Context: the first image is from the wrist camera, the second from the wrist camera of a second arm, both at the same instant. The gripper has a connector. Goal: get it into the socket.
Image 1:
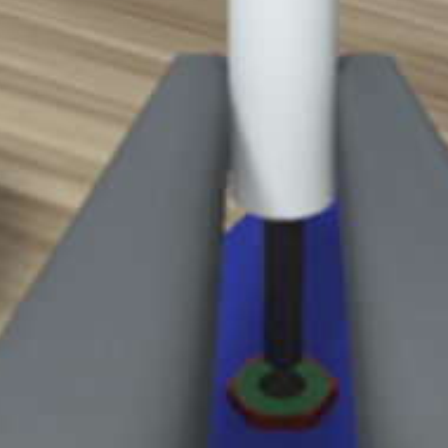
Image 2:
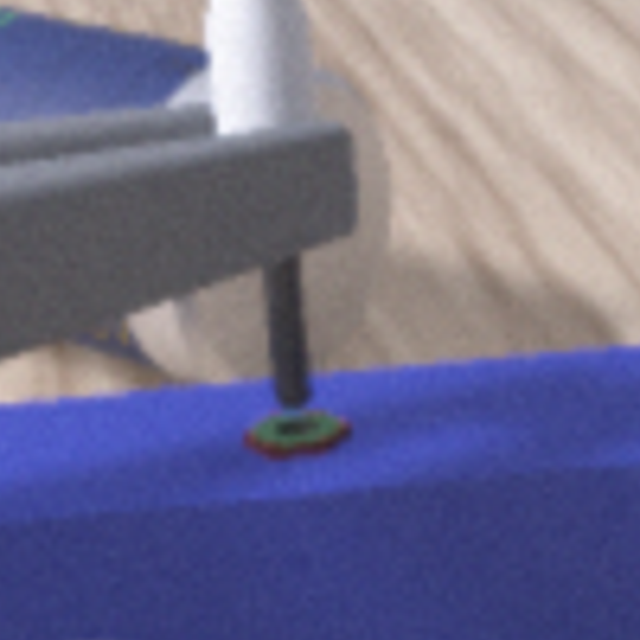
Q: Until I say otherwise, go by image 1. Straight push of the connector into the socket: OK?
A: Yes. It's lined up and straight, so push it straight in.
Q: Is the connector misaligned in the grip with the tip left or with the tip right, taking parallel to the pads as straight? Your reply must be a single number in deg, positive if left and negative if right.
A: 0.0
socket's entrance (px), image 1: (282, 384)
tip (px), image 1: (282, 362)
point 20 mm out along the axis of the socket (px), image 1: (282, 195)
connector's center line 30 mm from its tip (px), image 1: (282, 73)
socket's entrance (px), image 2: (296, 427)
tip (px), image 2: (294, 405)
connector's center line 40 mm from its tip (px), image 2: (258, 24)
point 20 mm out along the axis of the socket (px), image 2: (279, 241)
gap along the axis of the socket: 2.5 mm
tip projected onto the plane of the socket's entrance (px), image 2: (296, 428)
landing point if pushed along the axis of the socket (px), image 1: (282, 385)
